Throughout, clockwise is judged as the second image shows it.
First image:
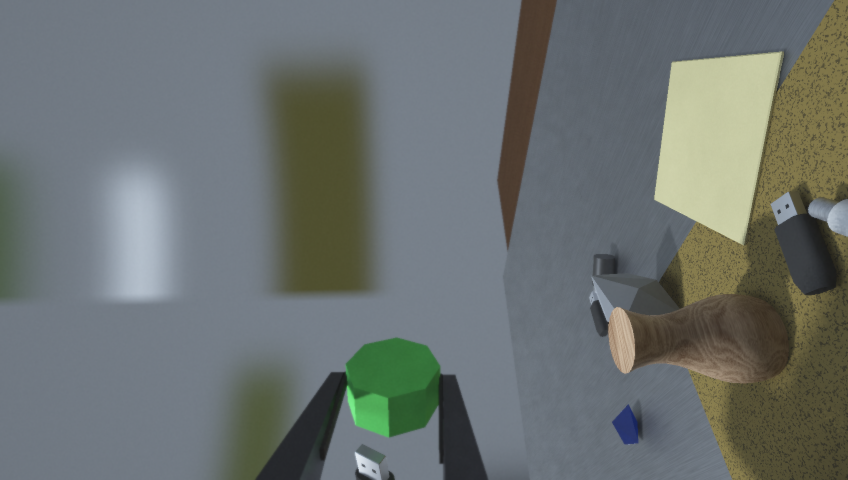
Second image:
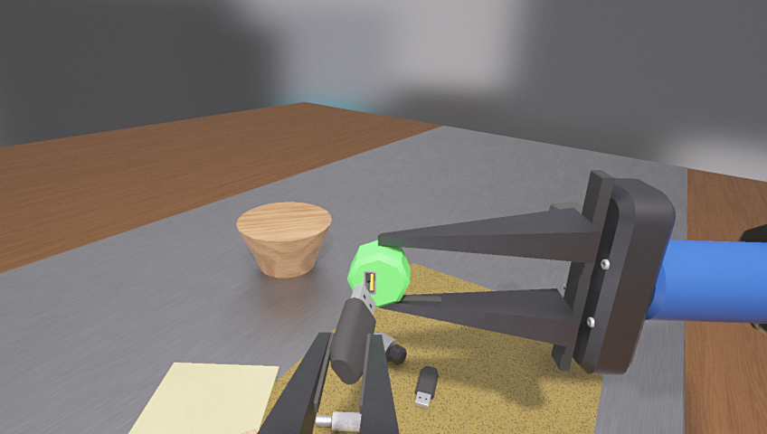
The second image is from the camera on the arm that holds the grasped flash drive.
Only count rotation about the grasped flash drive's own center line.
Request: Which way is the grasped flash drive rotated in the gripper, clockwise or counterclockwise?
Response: counterclockwise
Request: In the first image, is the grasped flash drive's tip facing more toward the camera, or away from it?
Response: toward
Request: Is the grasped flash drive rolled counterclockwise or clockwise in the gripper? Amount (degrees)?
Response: counterclockwise, 31 degrees
